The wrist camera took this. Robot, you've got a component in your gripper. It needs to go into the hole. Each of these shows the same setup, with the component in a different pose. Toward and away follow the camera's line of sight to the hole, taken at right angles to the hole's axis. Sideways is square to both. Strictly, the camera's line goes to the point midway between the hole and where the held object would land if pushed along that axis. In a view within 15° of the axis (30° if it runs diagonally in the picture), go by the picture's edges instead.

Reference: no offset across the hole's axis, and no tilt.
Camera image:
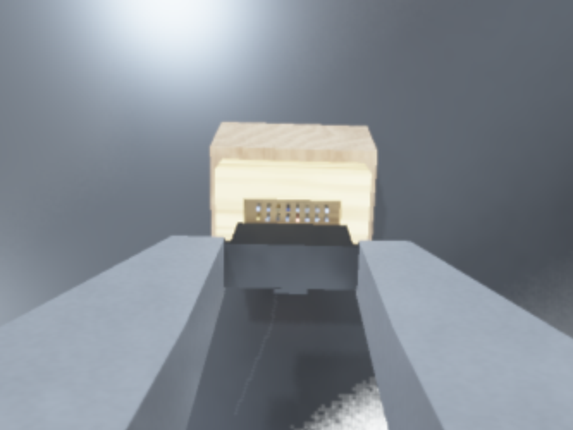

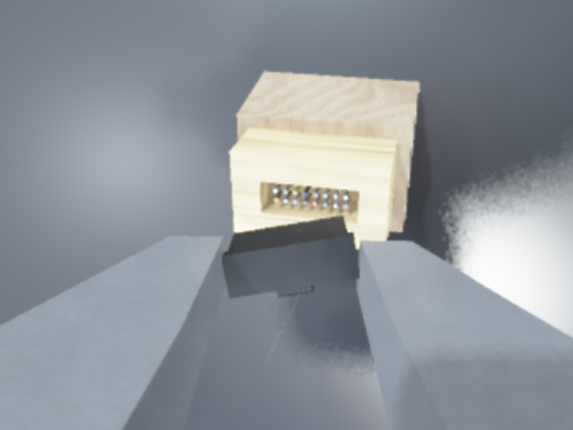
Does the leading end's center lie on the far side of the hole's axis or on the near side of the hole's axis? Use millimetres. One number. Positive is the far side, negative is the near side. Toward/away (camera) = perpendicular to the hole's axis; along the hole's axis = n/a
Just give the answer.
0.2
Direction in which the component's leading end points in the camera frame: [-0.03, -0.29, 0.96]

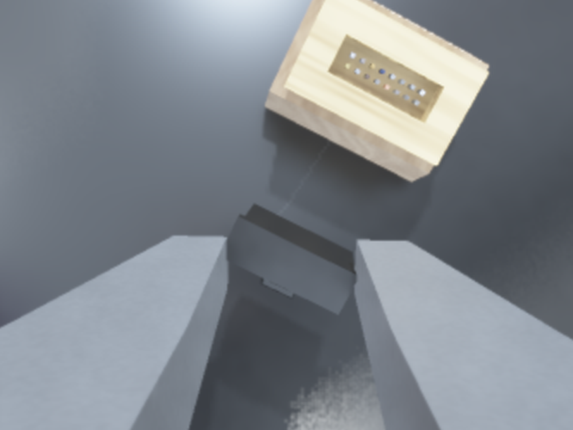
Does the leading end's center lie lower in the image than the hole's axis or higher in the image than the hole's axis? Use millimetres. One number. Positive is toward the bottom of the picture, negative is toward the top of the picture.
27.5
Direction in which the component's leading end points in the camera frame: [0.04, -0.25, 0.97]

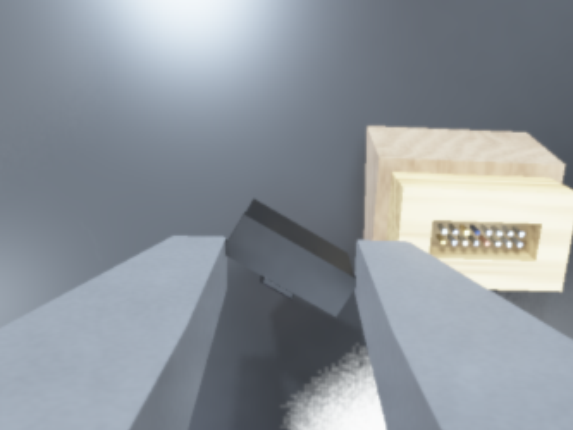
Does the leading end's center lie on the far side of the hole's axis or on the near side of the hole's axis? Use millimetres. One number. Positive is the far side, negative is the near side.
-15.7
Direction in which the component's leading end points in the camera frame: [-0.03, -0.29, 0.96]

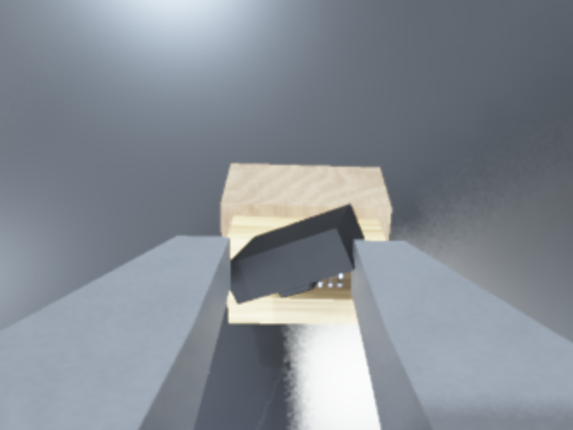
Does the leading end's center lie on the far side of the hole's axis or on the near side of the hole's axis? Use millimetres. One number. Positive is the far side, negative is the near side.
-14.2
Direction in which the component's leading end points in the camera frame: [0.25, -0.36, 0.90]
